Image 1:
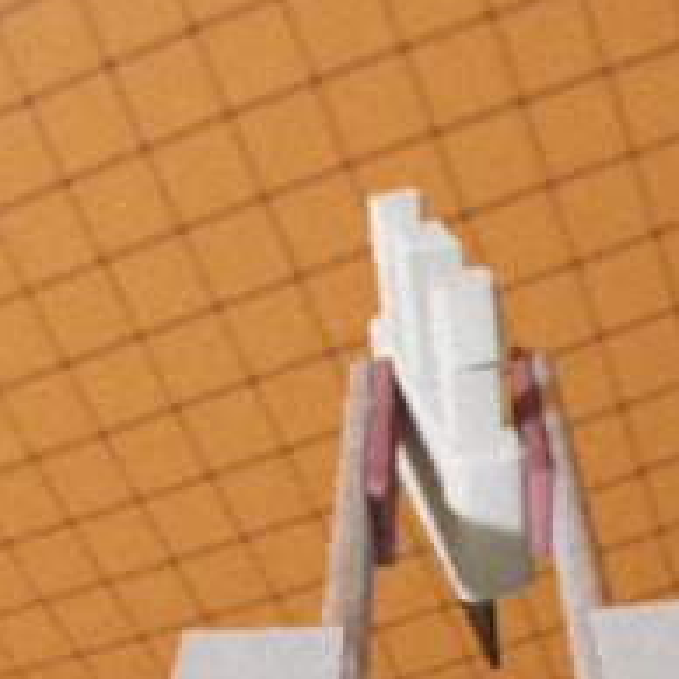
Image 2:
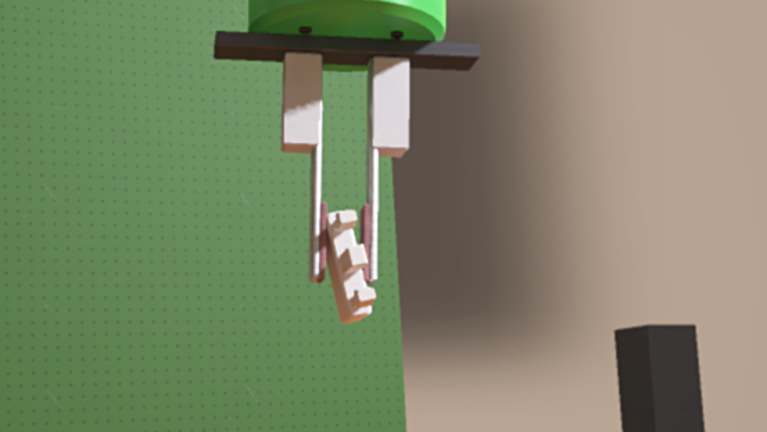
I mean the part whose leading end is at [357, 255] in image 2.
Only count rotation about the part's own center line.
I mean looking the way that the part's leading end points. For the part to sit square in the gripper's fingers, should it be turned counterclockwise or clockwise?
counterclockwise
